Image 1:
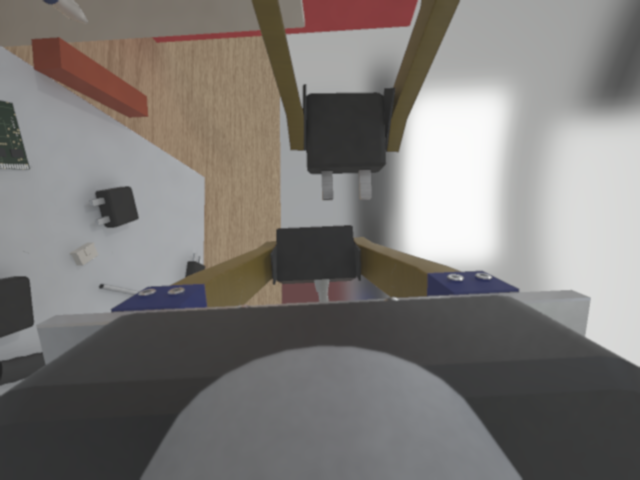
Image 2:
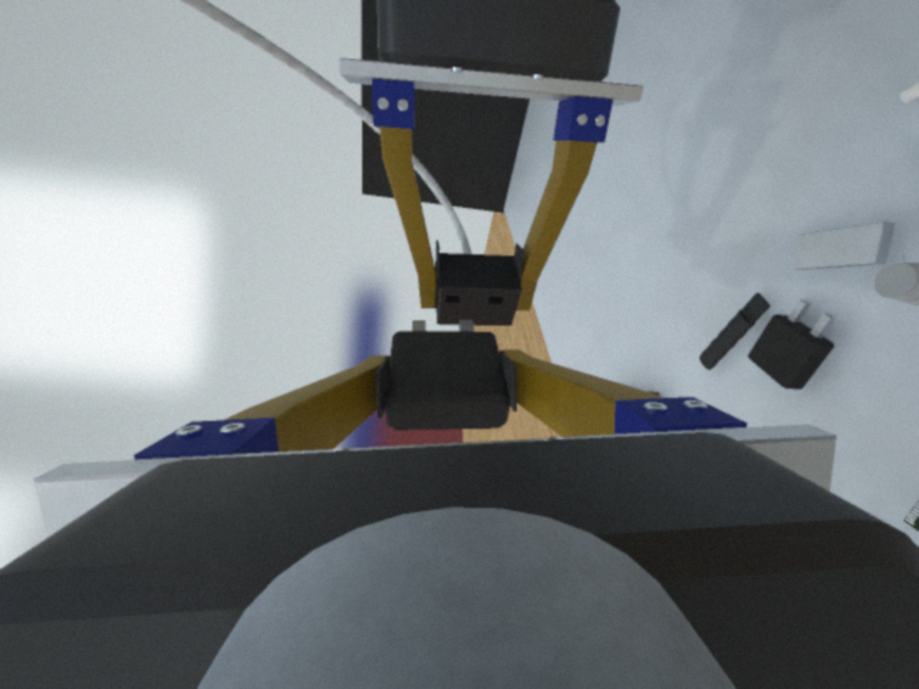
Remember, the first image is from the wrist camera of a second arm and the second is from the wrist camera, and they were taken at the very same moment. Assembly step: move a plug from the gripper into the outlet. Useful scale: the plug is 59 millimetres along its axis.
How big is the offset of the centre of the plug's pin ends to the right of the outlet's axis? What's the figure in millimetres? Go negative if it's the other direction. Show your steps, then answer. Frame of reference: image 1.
Tip at (346, 199), outlet at (319, 229)
Gap along the axis ≈ 16.8 mm
Pushed straight in, it lands at (348, 227)
Its miss has a component of 29.6 px right
Scale that way ≈ 1.77 px/mm
Offset = 29.6 / 1.77 = 16.7 mm
Answer: 16.7
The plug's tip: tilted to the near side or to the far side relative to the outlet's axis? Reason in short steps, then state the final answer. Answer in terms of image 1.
Tip at (346, 199)
50 mm back along its center line: (343, 114)
If it were straight, that would be at (341, 122)
The difference has a component of 9.9 px to the near side
At about 1.05 px/mm, that's 9.9 / 1.05 = 9.4 mm
Its back end leans asin(9.4 / 50) = 11° that way, so its tip points to the far side
Answer: far side
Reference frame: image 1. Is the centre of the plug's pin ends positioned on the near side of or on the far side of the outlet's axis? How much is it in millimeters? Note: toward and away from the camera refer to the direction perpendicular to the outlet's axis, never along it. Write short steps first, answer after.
Image 1: tip at (346, 199), outlet at (319, 229)
Image 2: tip at (442, 323), outlet at (474, 299)
Let g be the gap along the axis, d the offset away from image 1's camera, and s the offset to the right in image 1
s ≈ 16.8 mm
In image 1 it looks 16.2 mm out along the axis: 0.97 g - 0.25 d + 0.01 s = 16.2
In image 2 it looks 8.9 mm out along the axis: 0.68 g + 0.7 d - 0.21 s = 8.9
Solving: g = 16.9 mm, d = 1.4 mm
Answer: far side, 1.4 mm
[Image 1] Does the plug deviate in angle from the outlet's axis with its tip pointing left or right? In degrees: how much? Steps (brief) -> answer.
Tip at (346, 199)
50 mm back along its center line: (343, 114)
If it were straight, that would be at (341, 122)
The difference has a component of 2.0 px right
At about 1.68 px/mm, that's 2.0 / 1.68 = 1.2 mm
Its back end leans asin(1.2 / 50) = 1° that way, so its tip points left
Answer: left, 1 degree
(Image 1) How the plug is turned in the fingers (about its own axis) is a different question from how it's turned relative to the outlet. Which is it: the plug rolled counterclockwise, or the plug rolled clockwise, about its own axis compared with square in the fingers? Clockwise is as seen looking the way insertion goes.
clockwise
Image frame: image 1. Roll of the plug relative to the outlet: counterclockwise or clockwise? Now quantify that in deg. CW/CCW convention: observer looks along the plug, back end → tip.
counterclockwise, 1 degree
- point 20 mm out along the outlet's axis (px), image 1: (317, 195)
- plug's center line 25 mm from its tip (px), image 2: (444, 356)
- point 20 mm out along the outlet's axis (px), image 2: (478, 328)
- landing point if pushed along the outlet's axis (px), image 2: (441, 298)
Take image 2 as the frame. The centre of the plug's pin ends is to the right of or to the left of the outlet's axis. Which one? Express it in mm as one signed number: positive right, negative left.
-16.6
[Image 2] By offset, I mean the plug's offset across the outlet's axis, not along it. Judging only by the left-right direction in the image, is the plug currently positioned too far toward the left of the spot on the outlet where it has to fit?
Yes
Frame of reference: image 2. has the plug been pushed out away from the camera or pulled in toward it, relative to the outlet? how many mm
pulled in toward the camera, 2.6 mm
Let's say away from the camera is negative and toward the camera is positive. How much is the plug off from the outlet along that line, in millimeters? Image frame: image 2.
+2.6 mm
